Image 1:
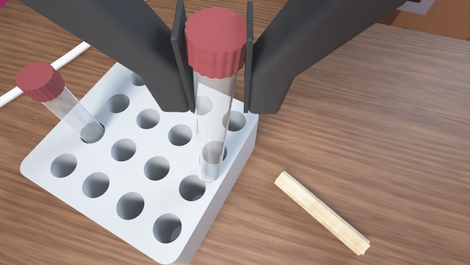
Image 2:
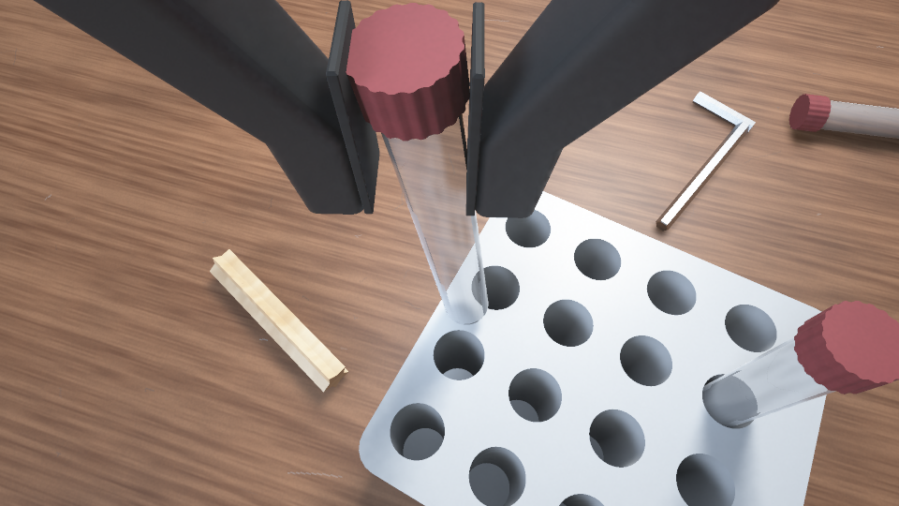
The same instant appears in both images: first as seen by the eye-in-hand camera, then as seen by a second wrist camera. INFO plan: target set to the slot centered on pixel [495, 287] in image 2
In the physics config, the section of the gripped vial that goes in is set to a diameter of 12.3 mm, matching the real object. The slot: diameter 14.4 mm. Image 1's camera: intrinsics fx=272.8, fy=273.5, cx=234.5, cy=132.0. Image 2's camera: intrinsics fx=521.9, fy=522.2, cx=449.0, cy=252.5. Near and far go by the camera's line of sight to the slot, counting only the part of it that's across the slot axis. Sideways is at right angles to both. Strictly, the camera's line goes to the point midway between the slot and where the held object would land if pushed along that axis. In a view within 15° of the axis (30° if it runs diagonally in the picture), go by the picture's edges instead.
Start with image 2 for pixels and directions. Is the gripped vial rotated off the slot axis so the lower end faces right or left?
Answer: right
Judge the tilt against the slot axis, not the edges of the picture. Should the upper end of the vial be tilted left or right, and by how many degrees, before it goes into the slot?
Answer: Right, 6.0 degrees
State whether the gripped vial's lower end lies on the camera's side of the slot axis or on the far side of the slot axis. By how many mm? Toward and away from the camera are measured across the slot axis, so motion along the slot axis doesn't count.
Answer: 8.5 mm to the camera's side
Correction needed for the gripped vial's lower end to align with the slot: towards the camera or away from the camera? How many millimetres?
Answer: 8.5 mm away
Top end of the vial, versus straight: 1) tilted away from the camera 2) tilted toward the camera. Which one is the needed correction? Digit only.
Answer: 1
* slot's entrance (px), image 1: x=192, y=187
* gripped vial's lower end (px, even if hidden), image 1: x=208, y=172
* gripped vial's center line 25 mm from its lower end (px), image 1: x=210, y=152
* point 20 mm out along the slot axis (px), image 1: x=186, y=175
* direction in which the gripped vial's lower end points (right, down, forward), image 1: [-0.11, 0.48, 0.87]
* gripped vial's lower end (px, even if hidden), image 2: x=466, y=305
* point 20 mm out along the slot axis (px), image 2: x=501, y=256
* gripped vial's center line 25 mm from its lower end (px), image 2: x=458, y=269
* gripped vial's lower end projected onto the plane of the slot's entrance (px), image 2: x=466, y=310
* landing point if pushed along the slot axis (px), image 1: x=209, y=174
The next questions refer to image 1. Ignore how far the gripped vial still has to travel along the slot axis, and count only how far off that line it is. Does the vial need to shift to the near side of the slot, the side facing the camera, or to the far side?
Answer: near
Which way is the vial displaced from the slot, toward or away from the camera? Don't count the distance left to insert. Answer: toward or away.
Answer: away
